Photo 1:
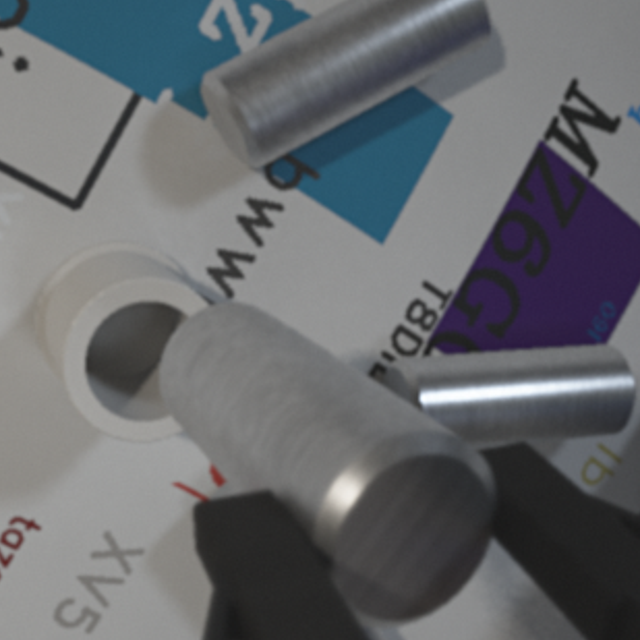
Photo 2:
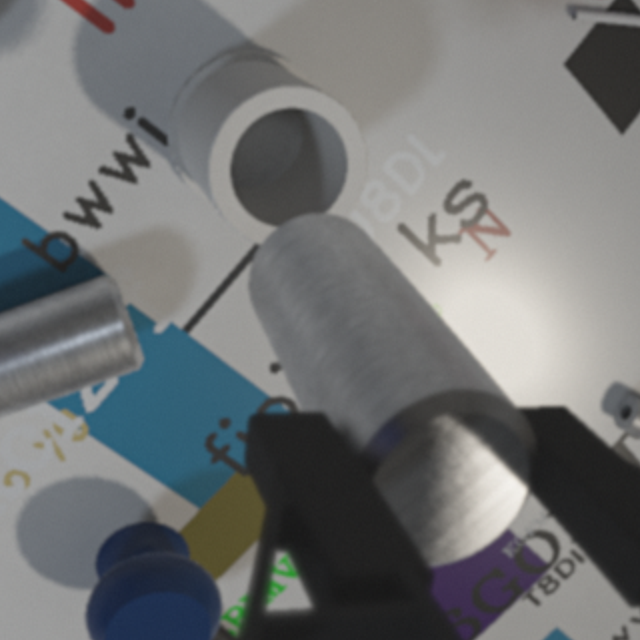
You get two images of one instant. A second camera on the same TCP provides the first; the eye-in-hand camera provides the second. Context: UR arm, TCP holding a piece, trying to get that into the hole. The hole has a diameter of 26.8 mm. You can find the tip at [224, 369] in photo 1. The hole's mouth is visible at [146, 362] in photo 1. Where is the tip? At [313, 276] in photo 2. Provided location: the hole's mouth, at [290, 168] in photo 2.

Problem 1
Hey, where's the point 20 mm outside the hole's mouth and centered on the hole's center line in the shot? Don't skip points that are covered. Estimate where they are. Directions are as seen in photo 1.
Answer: [166, 390]
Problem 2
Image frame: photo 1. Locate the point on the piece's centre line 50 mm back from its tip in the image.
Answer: [342, 473]
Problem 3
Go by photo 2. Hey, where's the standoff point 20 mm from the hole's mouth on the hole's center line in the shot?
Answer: [318, 194]
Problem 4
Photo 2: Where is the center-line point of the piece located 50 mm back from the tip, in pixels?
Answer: [399, 407]
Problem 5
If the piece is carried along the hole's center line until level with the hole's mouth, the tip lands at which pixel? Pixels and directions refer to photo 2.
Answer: [256, 209]
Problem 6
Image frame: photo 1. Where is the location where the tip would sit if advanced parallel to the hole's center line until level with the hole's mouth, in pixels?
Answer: [173, 315]
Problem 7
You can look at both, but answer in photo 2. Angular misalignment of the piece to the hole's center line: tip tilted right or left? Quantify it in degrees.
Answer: right, 3°
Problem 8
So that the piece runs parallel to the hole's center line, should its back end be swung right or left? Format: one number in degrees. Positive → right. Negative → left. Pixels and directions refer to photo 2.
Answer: 3
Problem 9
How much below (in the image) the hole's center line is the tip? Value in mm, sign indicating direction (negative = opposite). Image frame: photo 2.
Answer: 9.4
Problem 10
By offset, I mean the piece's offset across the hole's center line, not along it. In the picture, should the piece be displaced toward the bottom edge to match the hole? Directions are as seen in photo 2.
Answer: No
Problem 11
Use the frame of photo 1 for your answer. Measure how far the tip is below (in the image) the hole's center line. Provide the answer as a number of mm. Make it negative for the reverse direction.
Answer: -10.3
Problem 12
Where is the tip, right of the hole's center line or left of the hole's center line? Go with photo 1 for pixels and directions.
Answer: right
